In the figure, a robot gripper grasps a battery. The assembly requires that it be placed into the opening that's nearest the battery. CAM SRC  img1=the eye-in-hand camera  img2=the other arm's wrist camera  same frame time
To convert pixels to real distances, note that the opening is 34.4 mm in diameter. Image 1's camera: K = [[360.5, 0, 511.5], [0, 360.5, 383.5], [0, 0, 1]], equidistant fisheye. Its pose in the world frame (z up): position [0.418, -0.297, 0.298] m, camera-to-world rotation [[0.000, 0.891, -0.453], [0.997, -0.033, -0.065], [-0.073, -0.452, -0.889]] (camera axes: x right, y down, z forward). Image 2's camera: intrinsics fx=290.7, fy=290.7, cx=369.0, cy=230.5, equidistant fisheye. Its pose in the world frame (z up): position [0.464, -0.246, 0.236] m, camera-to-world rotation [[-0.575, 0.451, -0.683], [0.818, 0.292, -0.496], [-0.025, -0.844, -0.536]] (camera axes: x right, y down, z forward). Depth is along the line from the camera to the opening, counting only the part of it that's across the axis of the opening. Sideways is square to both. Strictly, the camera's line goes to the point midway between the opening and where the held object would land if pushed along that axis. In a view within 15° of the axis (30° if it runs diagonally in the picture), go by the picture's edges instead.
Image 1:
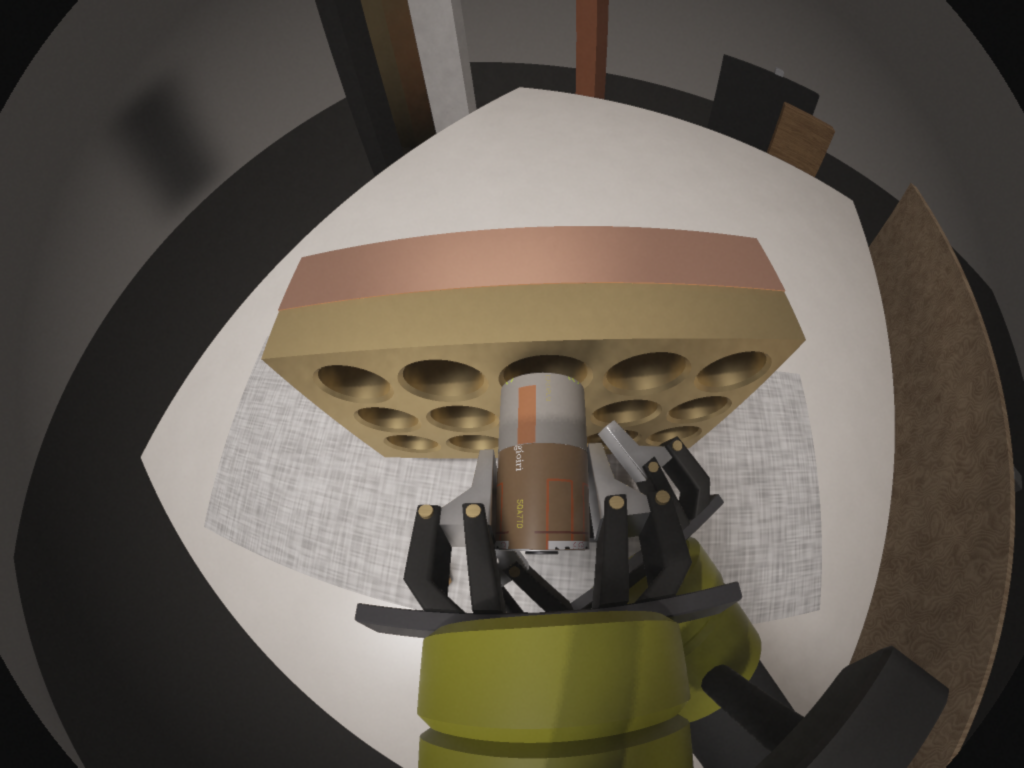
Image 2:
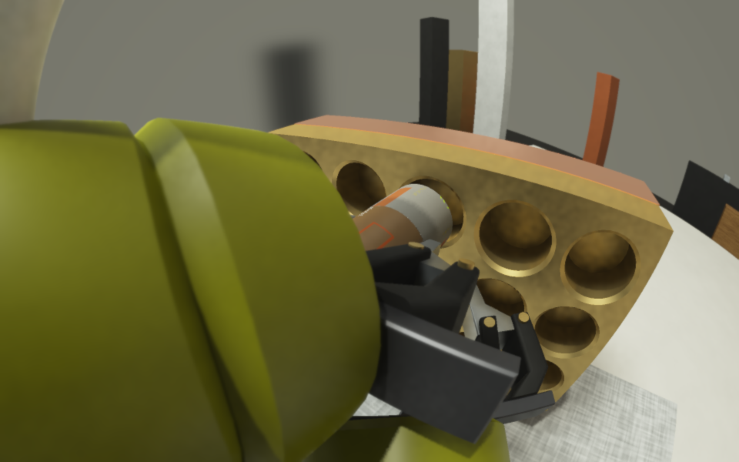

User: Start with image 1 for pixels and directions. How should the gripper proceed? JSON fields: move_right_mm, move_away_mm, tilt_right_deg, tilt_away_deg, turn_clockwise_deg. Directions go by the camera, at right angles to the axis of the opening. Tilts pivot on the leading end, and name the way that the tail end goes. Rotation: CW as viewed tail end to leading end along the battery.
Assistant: {"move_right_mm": 1.6, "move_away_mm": 0.5, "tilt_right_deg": 2, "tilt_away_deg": 0, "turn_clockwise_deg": 0}
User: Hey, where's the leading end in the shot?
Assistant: (542, 392)
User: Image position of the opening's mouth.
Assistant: (545, 379)
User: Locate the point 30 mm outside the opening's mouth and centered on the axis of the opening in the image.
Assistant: (548, 451)
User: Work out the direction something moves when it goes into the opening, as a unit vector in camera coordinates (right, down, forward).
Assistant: [0.00, -0.89, 0.45]
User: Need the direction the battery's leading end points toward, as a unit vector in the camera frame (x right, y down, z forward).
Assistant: [0.03, -0.89, 0.45]
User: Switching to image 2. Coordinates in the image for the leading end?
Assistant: (420, 217)
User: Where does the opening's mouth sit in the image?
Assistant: (428, 214)
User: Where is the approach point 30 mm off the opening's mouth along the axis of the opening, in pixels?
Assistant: (397, 244)
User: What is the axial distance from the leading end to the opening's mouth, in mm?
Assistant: 5.8 mm
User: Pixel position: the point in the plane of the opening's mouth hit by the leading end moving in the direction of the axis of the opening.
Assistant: (425, 212)
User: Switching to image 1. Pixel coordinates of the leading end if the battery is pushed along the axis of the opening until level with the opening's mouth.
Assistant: (542, 379)
